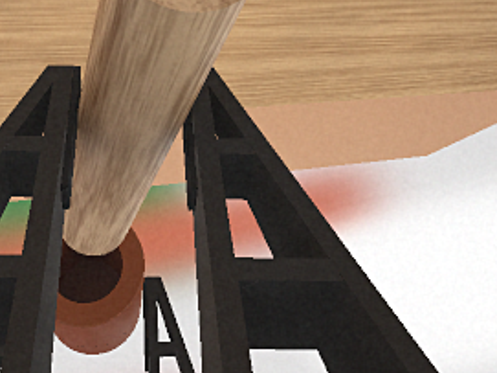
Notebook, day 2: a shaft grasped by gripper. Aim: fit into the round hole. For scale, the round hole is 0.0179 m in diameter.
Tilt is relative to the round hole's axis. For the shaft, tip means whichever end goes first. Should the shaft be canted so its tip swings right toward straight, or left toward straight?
Right
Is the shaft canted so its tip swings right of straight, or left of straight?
Left
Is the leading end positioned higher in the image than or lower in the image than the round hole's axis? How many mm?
2 mm higher
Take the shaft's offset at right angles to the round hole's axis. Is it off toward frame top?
Yes
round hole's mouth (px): [85, 264]
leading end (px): [93, 220]
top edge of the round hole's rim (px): [86, 227]
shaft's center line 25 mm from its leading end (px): [108, 176]
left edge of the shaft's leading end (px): [58, 218]
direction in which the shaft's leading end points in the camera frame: [-0.15, 0.48, 0.86]
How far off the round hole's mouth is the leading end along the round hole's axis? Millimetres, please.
Hard to tell from nearly end-on: probably 17 to 35 mm. A side view would settle it.
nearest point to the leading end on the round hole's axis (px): [77, 228]
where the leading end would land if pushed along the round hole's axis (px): [98, 256]
